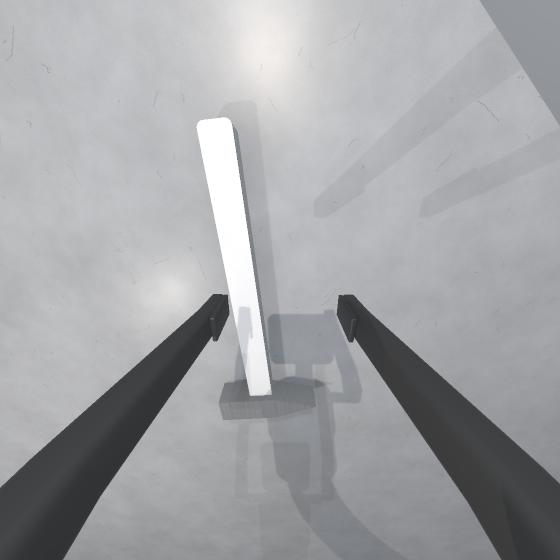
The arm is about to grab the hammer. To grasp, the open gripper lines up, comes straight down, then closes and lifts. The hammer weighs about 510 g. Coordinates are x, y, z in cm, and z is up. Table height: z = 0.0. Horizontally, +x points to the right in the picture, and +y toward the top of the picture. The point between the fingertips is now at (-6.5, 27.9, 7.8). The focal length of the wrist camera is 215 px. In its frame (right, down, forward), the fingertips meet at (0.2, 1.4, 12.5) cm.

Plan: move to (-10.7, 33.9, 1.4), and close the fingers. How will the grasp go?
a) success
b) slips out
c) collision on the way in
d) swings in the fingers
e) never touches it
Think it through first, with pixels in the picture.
Open fingertips: (186, 192) and (269, 192)
Their height above the table: 1.4 cm
Way in: clear.
The fingers overlap it by 0.6 cm from their tips.
Width at the pads: 2.4 cm
Once gripped, the pads press on it about 5° from head-on.
Weight: about 510 g
Center of mass: (258, 386), 19.9 cm horizontally from the middle of where it's gripped
That's more twist than the pads can resist.
Answer: d

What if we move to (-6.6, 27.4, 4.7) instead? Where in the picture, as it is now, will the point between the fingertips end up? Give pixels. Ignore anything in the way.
(281, 289)

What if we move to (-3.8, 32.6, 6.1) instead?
(331, 218)

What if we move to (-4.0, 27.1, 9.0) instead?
(329, 329)

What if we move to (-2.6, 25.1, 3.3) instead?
(330, 309)
